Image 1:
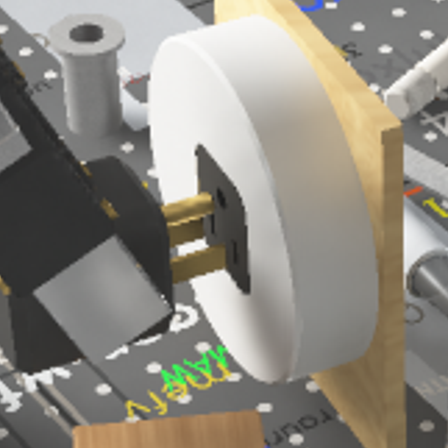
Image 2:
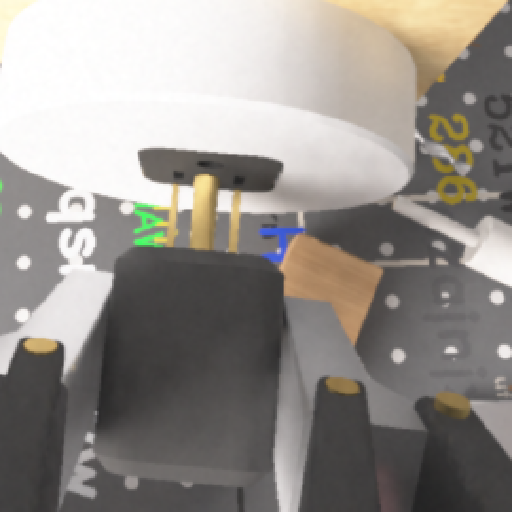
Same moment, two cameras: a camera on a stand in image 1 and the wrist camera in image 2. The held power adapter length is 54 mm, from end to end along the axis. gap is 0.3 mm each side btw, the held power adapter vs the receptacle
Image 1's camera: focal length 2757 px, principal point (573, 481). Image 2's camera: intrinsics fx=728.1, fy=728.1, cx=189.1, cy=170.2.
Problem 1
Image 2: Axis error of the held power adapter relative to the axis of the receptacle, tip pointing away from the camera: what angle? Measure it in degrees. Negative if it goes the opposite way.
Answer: 0
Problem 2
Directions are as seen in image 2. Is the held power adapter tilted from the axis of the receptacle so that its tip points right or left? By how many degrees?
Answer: 0°
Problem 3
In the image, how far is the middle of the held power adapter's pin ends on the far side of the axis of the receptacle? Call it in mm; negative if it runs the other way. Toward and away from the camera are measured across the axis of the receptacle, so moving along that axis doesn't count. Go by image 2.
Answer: 0.0
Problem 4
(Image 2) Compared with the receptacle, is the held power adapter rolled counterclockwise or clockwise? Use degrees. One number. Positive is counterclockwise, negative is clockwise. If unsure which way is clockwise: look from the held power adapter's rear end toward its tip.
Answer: 0
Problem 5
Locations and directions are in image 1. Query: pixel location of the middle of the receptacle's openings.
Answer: (222, 220)
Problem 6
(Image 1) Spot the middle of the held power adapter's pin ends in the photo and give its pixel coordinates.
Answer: (213, 222)
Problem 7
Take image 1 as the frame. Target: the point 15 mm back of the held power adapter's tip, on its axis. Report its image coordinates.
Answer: (152, 240)
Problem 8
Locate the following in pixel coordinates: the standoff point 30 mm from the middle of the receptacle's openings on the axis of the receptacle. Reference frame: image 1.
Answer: (100, 256)
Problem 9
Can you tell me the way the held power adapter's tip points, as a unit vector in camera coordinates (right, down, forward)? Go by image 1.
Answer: [0.87, -0.31, 0.39]
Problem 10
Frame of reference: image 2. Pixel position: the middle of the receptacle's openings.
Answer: (209, 172)
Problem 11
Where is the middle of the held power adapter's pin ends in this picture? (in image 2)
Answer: (207, 183)
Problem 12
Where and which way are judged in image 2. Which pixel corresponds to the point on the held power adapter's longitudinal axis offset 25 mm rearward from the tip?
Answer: (195, 308)
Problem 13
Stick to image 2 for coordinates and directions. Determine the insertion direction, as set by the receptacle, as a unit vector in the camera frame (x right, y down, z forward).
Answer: [0.10, -0.96, 0.25]
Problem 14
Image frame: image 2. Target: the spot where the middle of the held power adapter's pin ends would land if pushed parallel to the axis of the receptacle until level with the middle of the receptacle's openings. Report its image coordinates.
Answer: (208, 172)
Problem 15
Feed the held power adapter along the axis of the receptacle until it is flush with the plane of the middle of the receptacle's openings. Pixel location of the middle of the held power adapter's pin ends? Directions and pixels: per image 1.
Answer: (222, 219)
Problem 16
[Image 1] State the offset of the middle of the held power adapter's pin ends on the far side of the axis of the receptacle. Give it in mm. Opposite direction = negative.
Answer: 0.2
